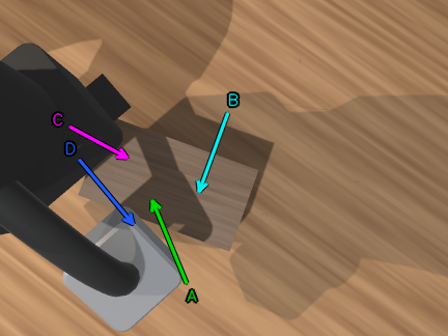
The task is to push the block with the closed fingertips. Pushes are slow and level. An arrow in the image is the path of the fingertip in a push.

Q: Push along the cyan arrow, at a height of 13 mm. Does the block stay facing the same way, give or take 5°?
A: No.
